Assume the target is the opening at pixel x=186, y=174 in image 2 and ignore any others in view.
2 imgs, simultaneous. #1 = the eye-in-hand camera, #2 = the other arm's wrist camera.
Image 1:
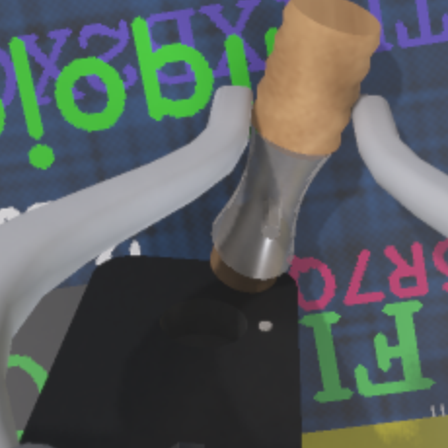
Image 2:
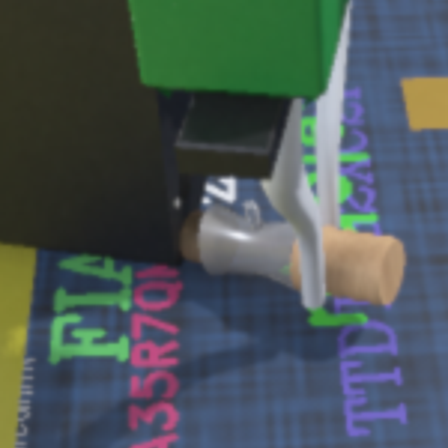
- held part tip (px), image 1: [242, 268]
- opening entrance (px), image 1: [204, 322]
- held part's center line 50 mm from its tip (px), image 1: [335, 15]
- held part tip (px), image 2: [192, 235]
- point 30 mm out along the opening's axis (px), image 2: [314, 189]
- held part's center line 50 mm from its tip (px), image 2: [390, 272]
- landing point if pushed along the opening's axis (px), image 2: [185, 234]
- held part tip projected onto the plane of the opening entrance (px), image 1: [241, 278]

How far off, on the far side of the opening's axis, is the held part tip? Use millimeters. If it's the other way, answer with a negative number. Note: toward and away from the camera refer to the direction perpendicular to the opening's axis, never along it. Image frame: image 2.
+6.7

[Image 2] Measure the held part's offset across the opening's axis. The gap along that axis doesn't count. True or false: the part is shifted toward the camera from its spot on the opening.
False

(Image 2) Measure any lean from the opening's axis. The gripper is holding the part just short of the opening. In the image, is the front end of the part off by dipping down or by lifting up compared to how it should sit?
up

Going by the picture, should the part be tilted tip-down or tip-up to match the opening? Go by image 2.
tip-down

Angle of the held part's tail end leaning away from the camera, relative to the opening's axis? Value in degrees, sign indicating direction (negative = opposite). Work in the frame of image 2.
-17.2

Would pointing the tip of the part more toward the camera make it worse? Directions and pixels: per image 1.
No

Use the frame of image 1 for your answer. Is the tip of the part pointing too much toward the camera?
No

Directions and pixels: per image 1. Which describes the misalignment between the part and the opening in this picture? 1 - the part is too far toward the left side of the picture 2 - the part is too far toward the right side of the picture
2

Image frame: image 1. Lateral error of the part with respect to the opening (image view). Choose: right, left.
Right
